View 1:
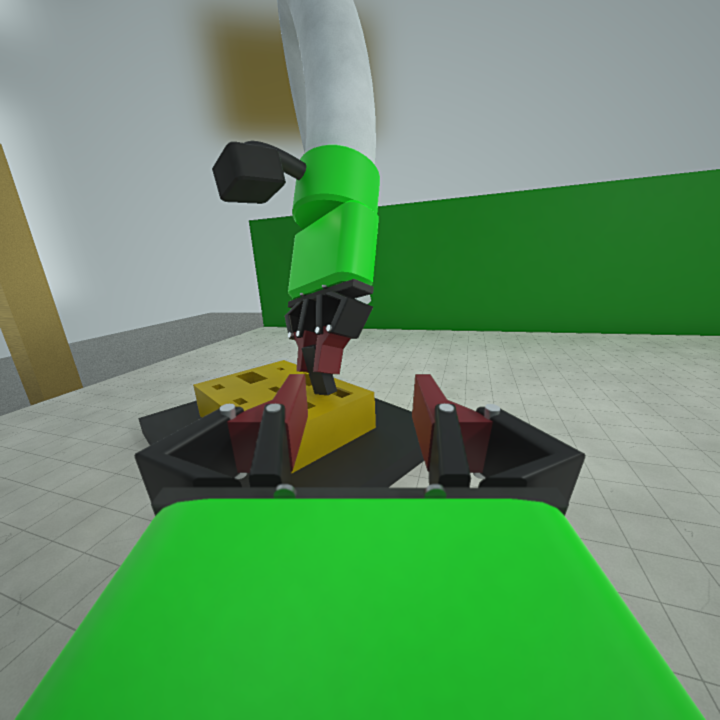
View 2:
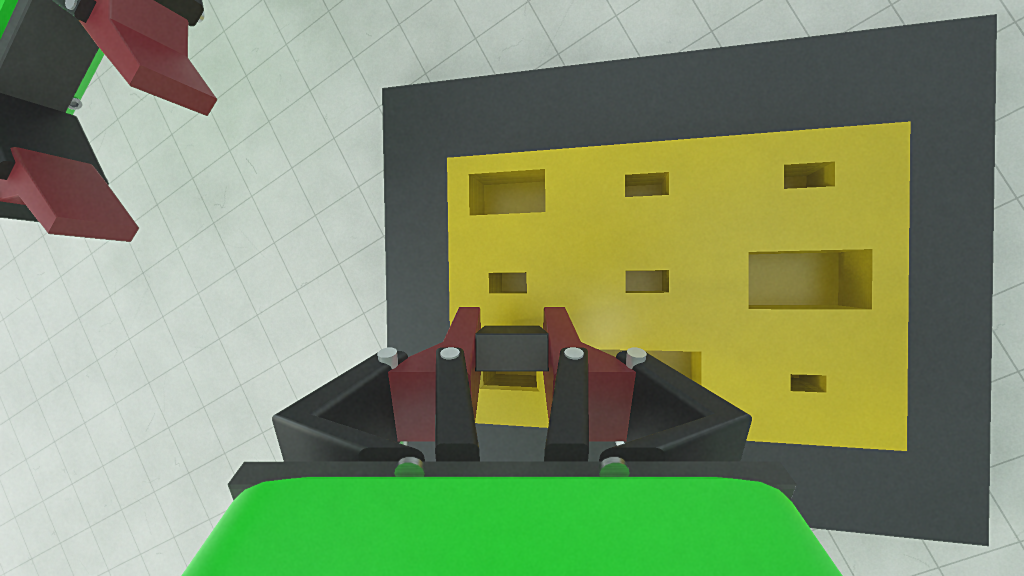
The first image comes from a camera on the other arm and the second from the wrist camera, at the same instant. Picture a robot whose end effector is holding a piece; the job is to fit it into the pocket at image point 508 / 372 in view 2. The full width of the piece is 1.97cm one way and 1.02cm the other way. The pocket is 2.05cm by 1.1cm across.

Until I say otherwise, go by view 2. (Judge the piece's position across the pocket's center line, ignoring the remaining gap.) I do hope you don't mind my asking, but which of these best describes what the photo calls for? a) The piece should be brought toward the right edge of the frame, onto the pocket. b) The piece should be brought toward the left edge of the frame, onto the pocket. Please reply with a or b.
b
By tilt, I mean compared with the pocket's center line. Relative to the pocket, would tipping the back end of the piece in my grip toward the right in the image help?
No
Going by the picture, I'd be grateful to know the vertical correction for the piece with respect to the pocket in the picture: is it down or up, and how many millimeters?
Down, 12.7 mm
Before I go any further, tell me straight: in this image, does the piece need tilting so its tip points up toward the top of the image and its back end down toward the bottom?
Yes
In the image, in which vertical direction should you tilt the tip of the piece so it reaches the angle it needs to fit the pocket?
Up
